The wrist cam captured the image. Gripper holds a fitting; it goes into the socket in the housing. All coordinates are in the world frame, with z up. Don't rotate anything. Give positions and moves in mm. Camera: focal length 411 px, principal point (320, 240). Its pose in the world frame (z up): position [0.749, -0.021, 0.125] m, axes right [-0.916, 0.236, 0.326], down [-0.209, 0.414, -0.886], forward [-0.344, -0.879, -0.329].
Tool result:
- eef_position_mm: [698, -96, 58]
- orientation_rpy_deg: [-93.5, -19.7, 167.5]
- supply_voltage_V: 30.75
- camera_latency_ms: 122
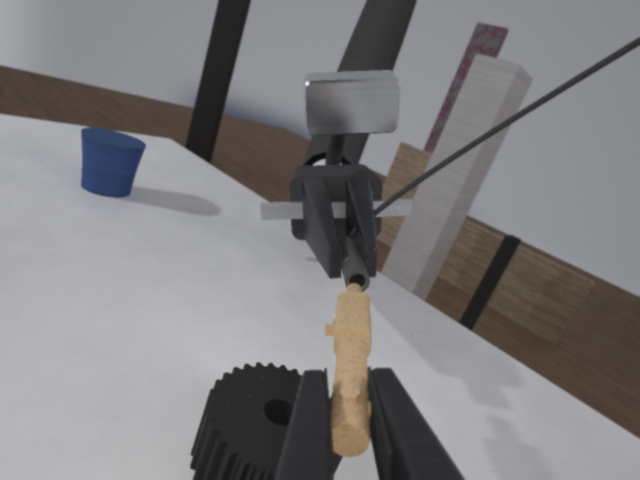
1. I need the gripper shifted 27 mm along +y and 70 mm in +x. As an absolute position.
[768, -69, 58]
